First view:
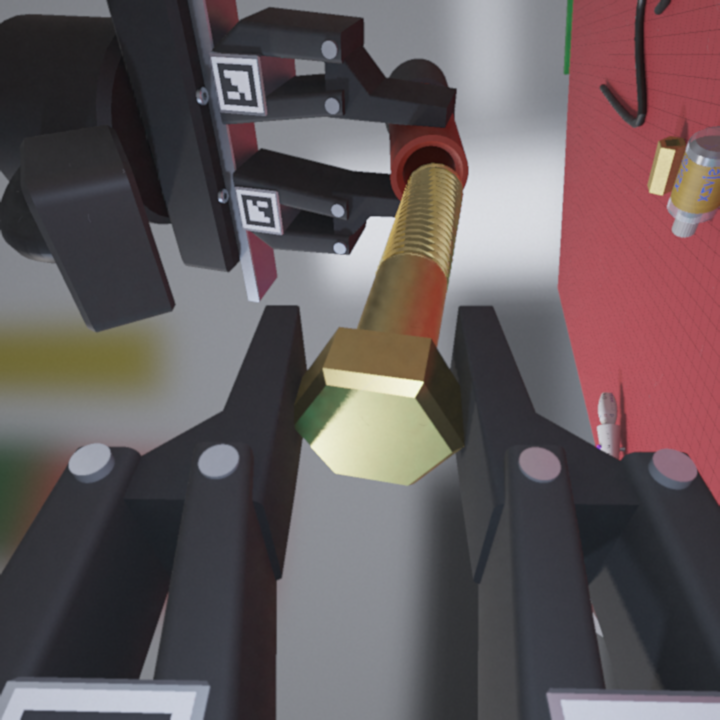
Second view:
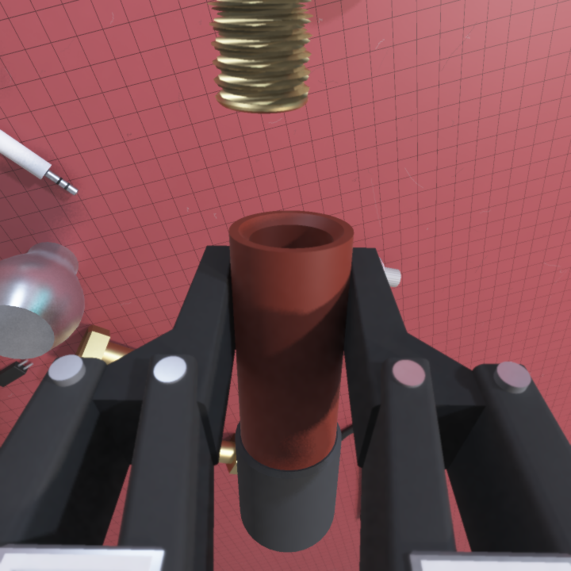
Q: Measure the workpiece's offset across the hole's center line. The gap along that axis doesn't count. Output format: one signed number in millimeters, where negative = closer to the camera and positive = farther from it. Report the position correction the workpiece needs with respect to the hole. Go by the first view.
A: 5.1
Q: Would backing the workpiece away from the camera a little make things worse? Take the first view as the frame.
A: No
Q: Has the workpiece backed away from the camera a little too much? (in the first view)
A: No
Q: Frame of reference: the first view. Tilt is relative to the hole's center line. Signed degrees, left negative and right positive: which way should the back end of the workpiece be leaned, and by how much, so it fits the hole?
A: +11°
